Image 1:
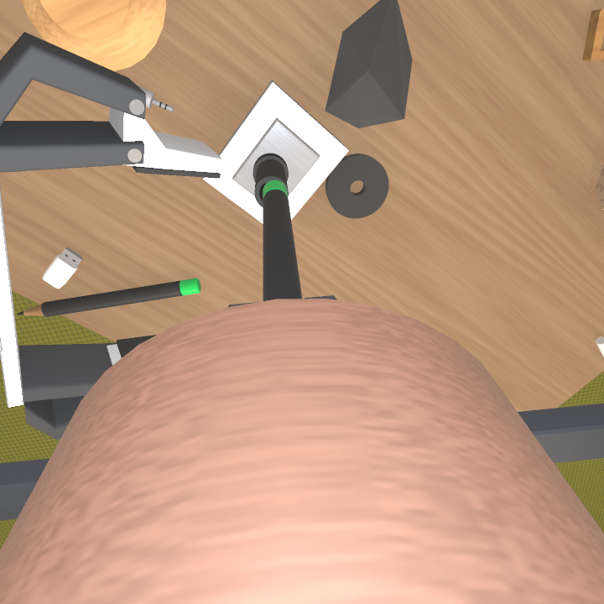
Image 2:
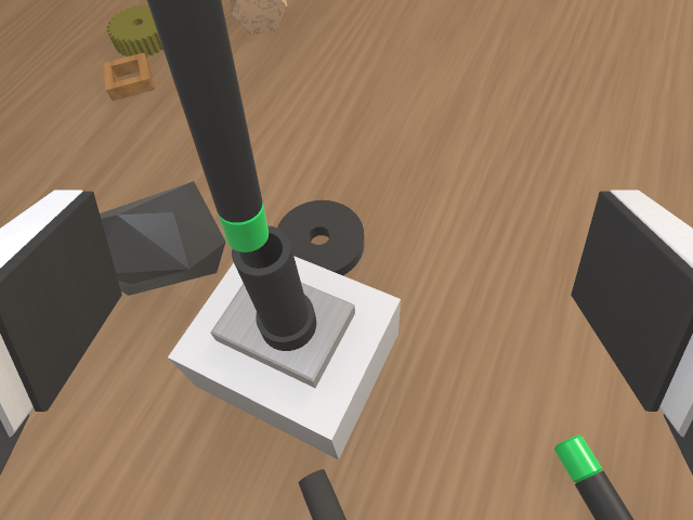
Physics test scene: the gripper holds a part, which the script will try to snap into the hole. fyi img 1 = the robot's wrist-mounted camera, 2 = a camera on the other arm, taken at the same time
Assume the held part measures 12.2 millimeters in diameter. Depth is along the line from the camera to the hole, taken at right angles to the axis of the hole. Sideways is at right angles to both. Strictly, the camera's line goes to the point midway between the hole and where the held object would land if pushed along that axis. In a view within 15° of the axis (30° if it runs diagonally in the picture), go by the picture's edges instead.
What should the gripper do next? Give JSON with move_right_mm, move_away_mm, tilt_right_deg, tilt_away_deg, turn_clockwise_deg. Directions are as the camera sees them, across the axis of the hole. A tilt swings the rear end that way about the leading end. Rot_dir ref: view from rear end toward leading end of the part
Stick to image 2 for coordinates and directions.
{"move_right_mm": 2.2, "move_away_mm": -2.1, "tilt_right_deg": -4, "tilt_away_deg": 0, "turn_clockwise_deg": 0}
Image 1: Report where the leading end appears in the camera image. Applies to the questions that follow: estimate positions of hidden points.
[274, 191]
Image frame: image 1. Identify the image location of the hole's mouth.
[271, 193]
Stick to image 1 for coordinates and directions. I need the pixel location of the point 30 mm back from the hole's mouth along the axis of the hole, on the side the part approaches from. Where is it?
[272, 210]
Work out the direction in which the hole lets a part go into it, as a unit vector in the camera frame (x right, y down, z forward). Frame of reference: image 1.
[-0.07, -0.48, 0.87]
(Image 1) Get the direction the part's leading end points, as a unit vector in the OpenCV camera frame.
[-0.07, -0.54, 0.84]
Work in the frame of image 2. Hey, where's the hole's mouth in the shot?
[261, 249]
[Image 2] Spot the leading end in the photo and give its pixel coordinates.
[247, 236]
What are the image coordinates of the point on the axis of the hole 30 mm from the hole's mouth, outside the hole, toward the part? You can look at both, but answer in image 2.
[237, 183]
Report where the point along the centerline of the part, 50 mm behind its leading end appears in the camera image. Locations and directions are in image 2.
[210, 95]
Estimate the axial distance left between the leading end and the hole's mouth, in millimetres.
5.6 mm
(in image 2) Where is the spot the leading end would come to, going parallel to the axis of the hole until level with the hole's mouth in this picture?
[252, 247]
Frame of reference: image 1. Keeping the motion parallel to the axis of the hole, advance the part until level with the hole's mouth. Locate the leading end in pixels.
[274, 188]
